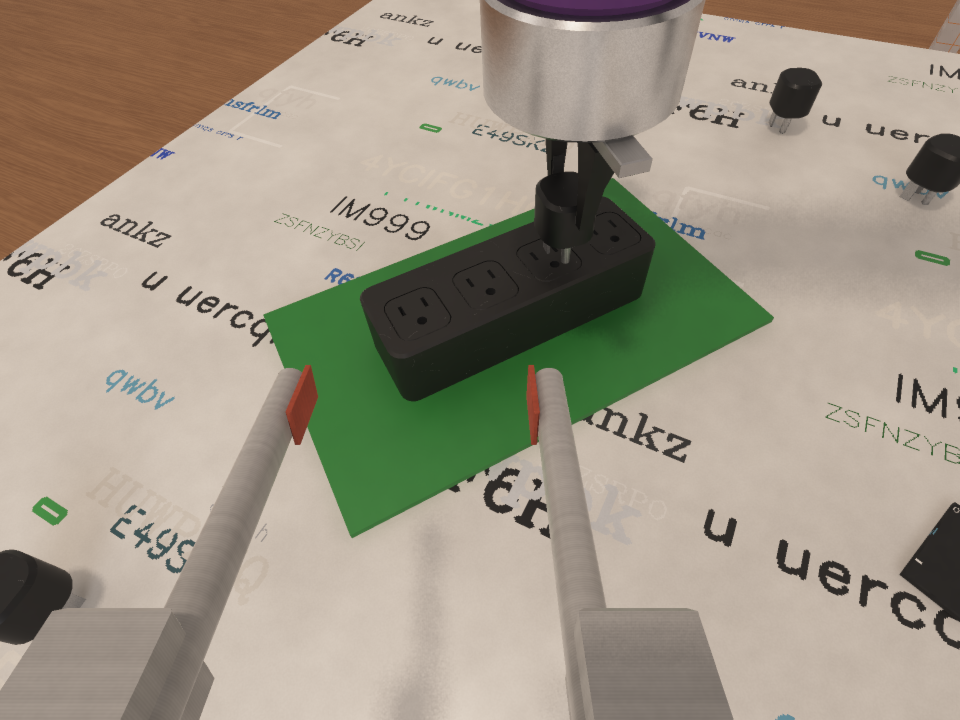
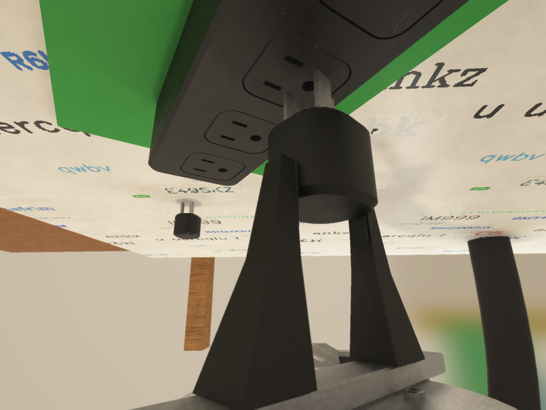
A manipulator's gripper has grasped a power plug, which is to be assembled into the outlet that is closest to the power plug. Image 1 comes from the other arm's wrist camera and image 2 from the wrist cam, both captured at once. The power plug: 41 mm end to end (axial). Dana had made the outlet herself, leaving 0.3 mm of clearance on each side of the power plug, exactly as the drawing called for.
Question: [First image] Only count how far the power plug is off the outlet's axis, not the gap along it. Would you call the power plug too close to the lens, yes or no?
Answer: Yes
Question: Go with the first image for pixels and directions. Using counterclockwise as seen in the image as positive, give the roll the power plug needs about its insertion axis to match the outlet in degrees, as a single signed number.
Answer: 12
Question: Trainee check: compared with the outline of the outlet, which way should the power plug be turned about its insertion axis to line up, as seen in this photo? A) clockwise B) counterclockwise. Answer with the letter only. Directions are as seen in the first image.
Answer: B
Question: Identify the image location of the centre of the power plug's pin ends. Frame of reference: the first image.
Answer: [560, 254]
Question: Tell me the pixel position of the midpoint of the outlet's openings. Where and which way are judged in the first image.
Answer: [548, 257]
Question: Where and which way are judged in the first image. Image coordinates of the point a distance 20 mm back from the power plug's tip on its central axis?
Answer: [563, 224]
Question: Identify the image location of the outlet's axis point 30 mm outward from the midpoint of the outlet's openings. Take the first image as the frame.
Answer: [552, 213]
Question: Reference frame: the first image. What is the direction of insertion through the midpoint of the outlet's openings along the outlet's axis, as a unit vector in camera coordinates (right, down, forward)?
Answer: [0.04, 0.59, 0.81]
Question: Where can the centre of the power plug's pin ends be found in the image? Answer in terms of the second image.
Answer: [316, 93]
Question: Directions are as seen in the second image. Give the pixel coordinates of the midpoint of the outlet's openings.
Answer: [295, 80]
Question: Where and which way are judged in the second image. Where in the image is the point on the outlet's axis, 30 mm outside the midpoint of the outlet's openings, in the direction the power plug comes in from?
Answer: [298, 160]
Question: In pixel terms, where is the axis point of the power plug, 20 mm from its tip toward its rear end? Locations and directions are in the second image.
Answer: [319, 146]
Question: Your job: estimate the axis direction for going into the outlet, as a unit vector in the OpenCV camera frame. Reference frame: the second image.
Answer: [0.00, -0.95, 0.32]
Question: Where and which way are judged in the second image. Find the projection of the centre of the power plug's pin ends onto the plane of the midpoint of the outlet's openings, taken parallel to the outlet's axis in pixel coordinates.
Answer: [315, 79]
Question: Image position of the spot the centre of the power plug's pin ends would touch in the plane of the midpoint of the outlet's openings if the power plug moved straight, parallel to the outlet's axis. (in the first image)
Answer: [560, 261]
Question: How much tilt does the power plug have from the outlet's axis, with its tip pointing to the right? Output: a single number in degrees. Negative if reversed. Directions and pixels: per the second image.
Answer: 0
